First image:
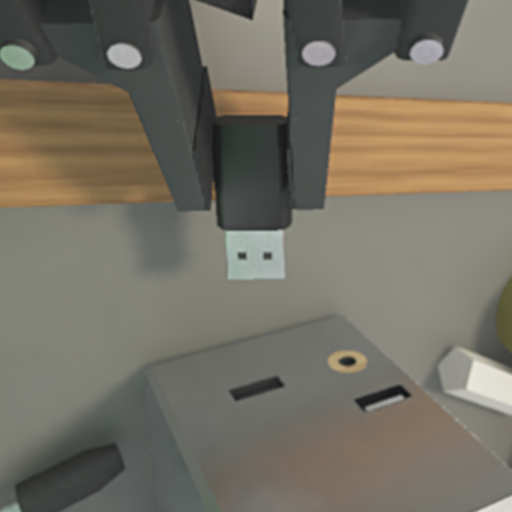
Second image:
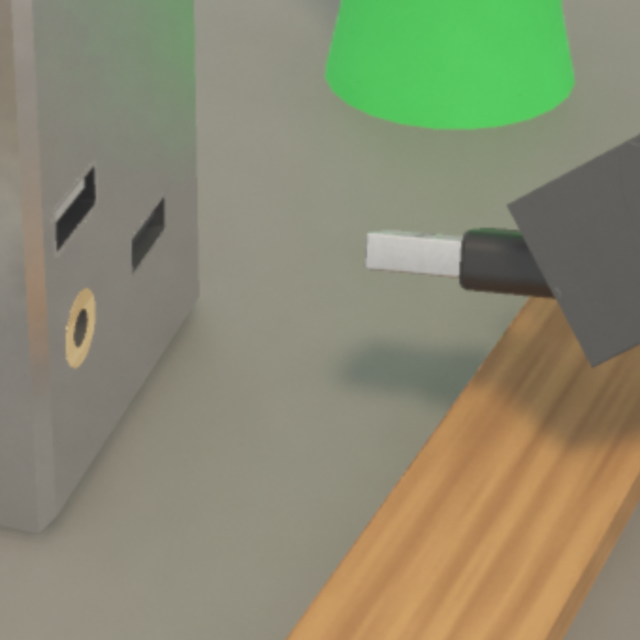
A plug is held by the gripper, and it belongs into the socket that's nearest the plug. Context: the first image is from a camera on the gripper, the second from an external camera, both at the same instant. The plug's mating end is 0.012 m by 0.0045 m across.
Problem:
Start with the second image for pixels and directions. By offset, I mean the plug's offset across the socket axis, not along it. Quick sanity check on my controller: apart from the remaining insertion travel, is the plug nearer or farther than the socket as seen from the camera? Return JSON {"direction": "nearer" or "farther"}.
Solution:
{"direction": "nearer"}
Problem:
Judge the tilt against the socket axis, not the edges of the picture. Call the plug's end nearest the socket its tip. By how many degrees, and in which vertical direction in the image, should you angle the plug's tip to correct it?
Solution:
3° up
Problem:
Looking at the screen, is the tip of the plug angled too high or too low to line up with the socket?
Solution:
Too low
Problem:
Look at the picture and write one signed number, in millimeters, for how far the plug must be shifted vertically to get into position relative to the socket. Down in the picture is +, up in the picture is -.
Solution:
+2.5 mm
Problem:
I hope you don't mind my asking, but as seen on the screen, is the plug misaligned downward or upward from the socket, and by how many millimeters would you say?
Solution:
Upward, 2.5 mm
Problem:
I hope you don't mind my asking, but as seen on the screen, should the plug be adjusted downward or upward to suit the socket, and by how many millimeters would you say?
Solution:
Downward, 2.5 mm
